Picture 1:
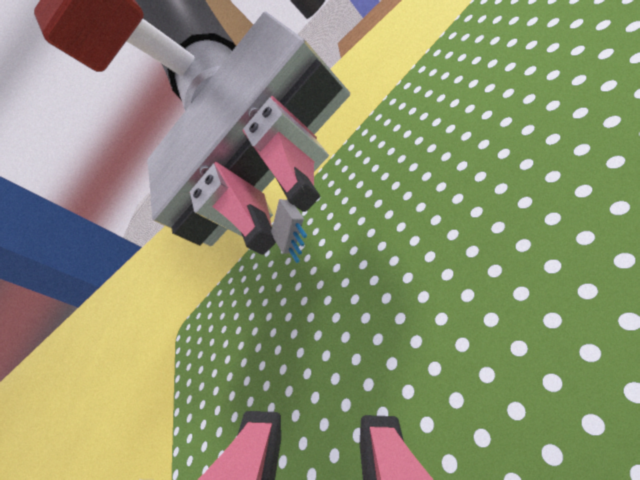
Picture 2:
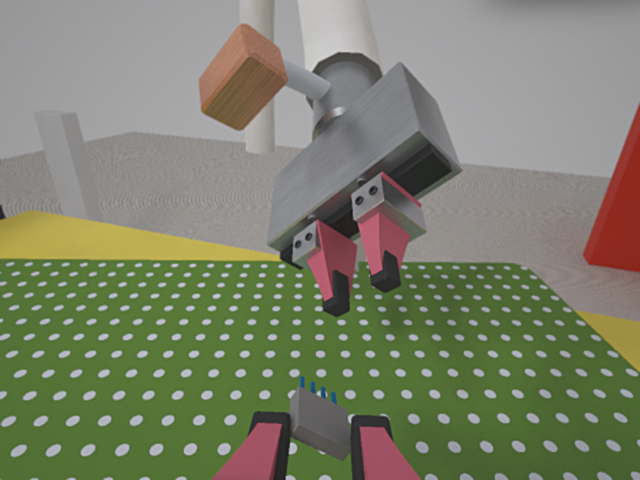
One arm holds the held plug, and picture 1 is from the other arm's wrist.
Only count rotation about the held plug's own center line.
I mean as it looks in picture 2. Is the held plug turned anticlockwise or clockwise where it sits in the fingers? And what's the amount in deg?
30° clockwise
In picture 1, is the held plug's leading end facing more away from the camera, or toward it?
toward
